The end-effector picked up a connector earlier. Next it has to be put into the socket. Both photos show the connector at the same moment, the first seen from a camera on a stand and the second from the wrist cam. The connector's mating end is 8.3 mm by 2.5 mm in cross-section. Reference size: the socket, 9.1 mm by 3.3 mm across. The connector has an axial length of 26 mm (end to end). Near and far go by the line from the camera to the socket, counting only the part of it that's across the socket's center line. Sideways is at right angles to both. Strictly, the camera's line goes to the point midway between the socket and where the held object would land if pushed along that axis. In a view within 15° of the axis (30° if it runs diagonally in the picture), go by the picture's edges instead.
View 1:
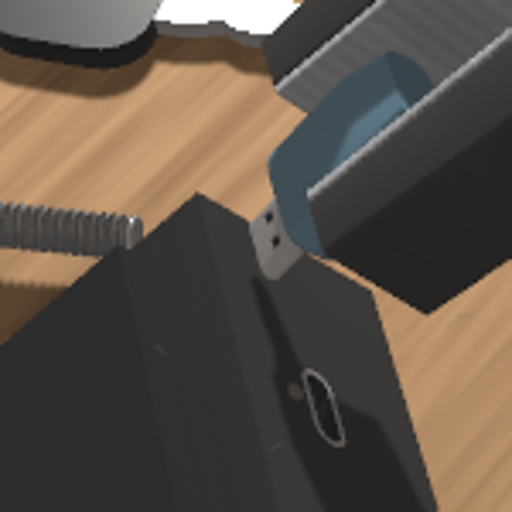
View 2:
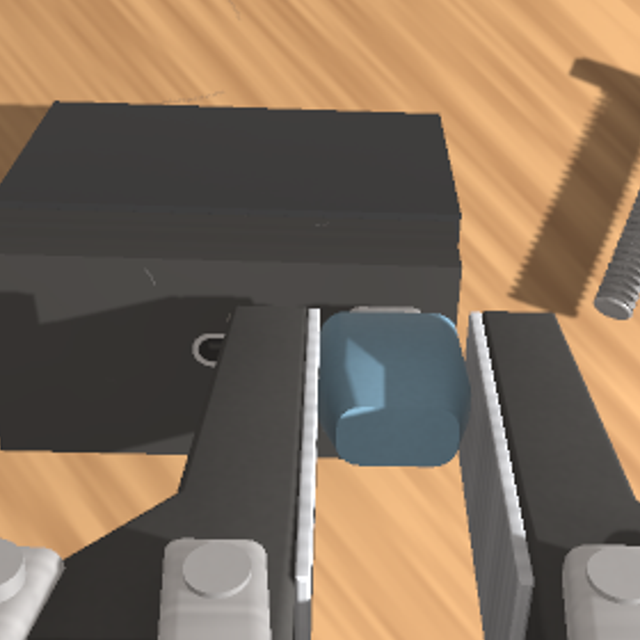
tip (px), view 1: (262,252)
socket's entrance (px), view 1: (323,408)
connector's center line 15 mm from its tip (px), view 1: (350,161)
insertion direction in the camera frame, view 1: [-0.74, 0.57, 0.35]
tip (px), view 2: (385,316)
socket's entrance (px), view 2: (237,350)
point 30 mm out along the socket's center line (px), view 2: (209,532)
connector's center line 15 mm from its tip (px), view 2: (391,380)
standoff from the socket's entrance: 0.0025 m
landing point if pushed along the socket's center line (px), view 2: (384,304)
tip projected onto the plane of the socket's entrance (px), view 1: (246,266)

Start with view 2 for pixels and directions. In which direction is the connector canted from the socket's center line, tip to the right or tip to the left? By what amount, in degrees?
0°

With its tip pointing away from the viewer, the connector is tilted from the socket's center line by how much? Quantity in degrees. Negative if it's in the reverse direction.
+7

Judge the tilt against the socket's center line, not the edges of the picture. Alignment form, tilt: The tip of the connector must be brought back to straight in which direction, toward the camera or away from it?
The tip must be brought back 7° toward the camera.

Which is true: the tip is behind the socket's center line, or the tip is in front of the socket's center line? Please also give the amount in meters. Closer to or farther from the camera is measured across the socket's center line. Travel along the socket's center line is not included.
in front, 0.0072 m

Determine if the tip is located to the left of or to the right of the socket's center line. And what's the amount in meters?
right, 0.0167 m

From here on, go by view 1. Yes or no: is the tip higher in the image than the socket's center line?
yes

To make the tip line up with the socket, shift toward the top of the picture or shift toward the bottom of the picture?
down
